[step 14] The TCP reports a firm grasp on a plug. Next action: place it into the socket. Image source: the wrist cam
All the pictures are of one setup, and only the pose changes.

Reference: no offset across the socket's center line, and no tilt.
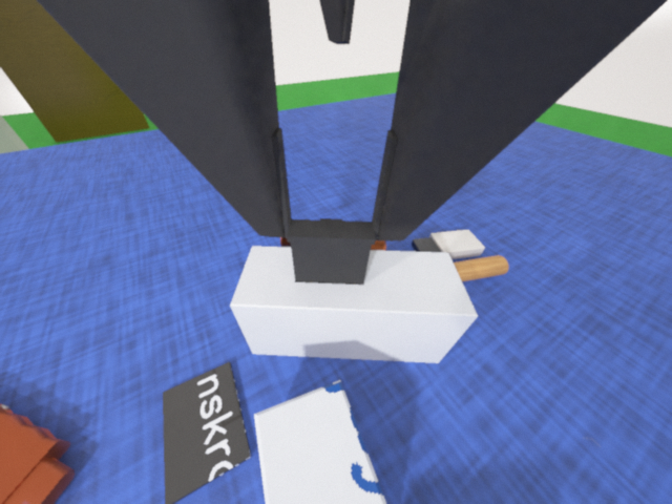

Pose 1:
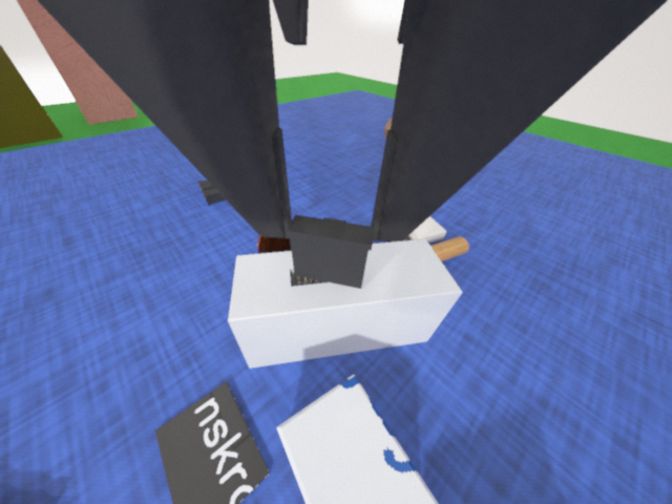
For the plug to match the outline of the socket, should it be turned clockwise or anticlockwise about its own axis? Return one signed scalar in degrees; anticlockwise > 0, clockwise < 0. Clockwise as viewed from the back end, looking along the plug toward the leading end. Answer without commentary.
23.3
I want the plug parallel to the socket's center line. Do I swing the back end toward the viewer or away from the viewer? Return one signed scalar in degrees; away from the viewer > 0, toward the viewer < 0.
0.4
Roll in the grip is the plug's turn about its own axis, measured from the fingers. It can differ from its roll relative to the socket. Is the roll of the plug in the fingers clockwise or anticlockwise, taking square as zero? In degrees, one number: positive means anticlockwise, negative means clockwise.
-11.5
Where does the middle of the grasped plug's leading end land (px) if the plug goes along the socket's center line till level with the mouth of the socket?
(329, 275)

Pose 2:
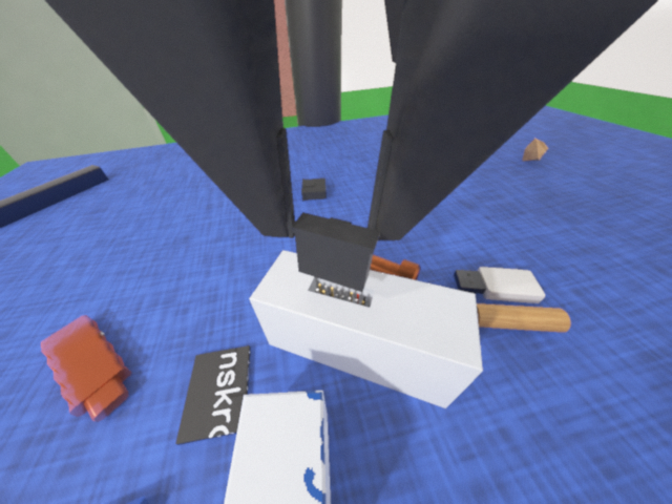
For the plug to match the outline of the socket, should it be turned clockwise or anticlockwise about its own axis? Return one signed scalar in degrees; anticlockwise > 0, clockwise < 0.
1.5
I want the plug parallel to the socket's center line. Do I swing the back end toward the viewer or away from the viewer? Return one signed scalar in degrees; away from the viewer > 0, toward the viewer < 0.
1.0
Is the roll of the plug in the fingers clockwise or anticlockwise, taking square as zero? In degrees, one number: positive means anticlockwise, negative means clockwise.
-19.3
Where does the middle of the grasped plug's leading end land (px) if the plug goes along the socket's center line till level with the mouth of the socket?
(333, 288)

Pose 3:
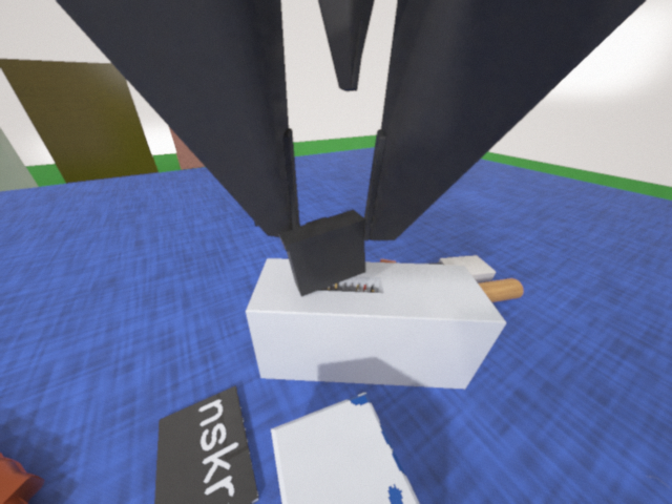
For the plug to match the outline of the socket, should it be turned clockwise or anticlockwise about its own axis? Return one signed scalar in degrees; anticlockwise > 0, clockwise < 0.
-23.9
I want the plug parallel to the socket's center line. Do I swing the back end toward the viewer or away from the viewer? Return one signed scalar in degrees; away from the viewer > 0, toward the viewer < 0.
2.4
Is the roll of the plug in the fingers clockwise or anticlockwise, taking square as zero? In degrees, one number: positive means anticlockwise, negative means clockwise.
24.0
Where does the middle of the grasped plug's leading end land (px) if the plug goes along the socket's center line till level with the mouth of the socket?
(330, 282)

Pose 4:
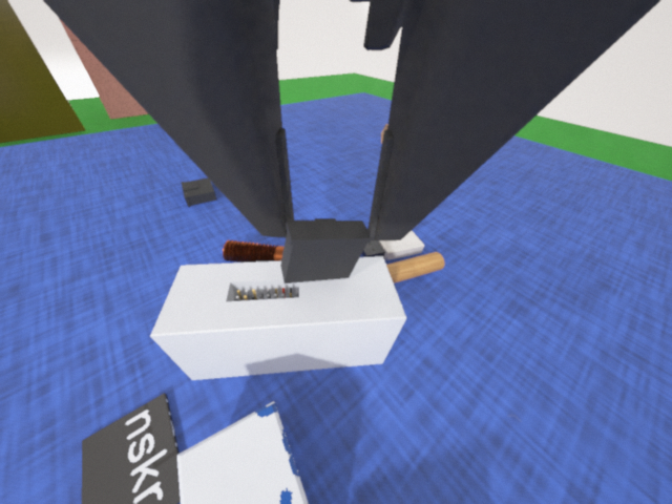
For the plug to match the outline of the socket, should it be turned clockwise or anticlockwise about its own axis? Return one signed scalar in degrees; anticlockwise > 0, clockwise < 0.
-10.5
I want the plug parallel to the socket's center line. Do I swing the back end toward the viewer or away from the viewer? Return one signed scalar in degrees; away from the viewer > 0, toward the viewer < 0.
3.3
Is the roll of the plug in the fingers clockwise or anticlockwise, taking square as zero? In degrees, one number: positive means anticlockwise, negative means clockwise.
18.6
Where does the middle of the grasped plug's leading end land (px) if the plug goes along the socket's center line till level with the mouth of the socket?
(314, 277)
